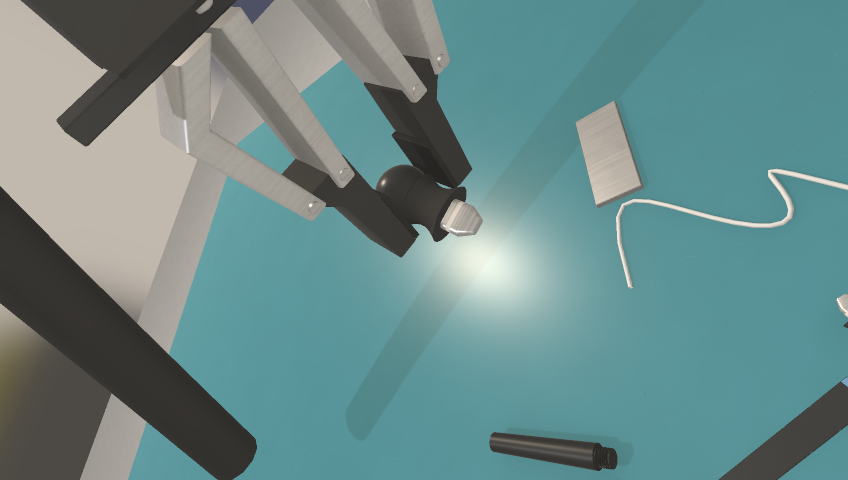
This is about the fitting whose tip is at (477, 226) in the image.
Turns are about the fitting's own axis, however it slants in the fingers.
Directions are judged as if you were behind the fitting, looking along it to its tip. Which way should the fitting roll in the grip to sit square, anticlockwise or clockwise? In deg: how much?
Anticlockwise, 14.4°
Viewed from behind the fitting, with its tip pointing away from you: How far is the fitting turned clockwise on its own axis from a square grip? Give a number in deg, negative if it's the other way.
14.4
